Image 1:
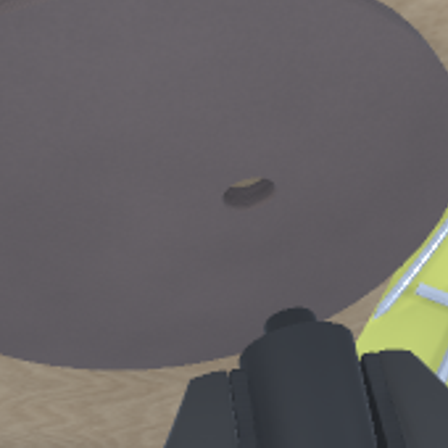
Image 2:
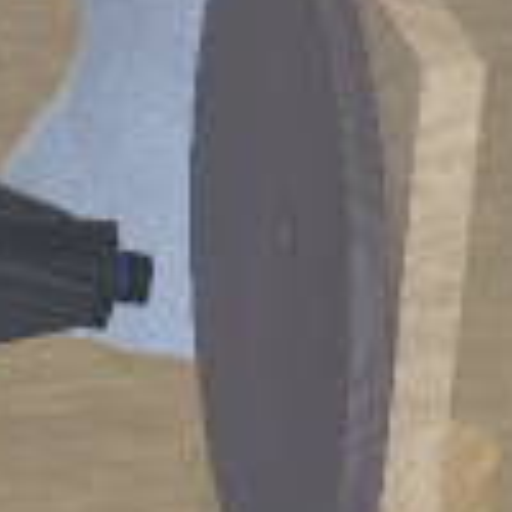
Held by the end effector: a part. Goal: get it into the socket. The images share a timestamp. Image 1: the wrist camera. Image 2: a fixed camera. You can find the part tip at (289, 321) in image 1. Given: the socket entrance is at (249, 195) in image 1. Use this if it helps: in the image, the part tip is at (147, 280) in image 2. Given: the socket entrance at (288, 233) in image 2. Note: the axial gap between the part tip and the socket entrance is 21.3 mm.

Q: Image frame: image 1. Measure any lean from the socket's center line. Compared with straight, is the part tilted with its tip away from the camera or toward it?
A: It's tilted with its tip away from the camera.

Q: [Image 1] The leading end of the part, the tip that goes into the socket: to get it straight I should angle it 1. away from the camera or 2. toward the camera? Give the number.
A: 2

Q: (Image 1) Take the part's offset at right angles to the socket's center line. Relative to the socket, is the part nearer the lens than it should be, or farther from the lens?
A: Farther

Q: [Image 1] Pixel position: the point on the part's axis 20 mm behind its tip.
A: (314, 436)

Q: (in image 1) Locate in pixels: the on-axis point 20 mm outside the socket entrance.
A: (275, 299)

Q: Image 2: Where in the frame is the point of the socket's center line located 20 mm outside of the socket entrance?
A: (154, 237)

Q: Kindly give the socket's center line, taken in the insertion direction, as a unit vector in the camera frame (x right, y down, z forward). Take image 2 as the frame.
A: [0.97, -0.06, 0.22]

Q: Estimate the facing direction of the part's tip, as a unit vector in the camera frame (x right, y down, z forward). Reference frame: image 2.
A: [0.97, 0.08, 0.23]

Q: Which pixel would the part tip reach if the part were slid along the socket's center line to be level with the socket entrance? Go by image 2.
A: (290, 275)

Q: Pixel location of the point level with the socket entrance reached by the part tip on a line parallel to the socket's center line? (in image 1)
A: (262, 213)

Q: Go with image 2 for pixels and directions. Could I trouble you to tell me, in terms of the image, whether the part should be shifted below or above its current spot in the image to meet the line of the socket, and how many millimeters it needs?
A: Above, 6 mm

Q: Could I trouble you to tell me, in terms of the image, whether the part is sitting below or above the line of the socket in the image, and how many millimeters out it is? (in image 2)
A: Below, 6 mm
